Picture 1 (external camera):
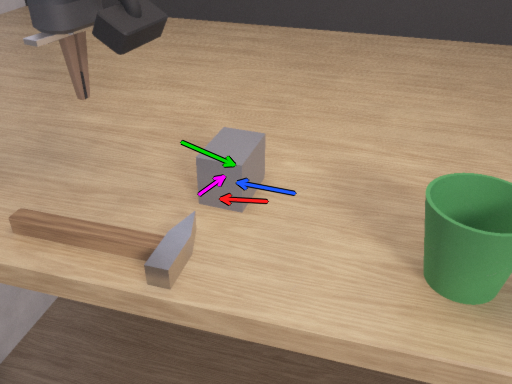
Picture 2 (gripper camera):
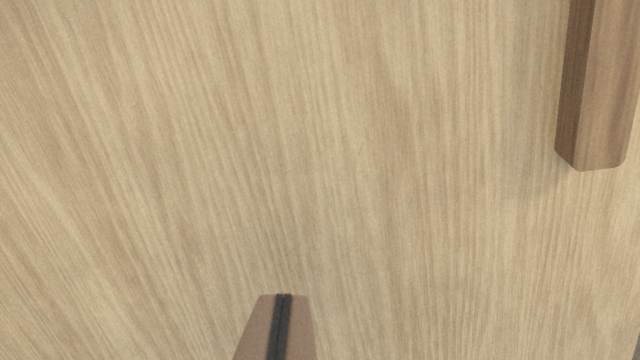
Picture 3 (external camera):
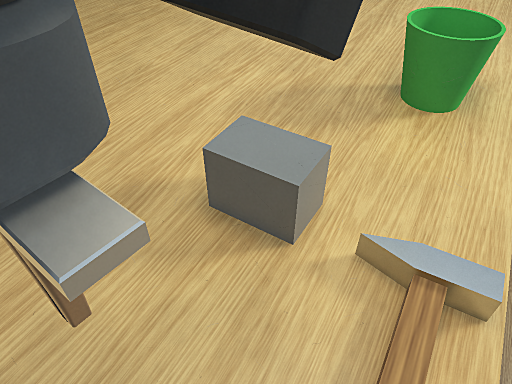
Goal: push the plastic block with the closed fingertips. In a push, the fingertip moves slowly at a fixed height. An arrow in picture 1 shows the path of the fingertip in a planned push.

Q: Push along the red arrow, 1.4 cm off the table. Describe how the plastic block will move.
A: It slides, and turns clockwise by about 25° (seen from above).
